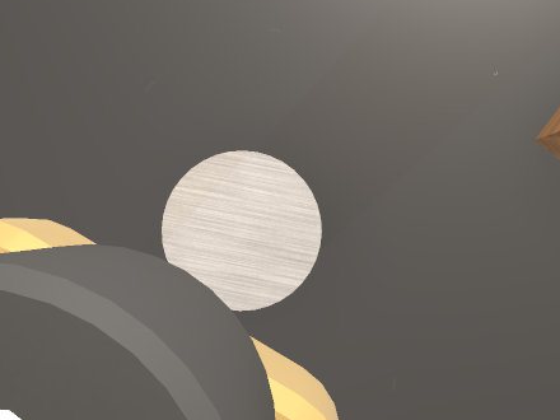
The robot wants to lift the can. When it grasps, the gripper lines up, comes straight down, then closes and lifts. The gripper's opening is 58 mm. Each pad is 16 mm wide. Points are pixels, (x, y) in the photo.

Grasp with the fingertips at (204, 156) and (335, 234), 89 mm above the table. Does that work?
Yes
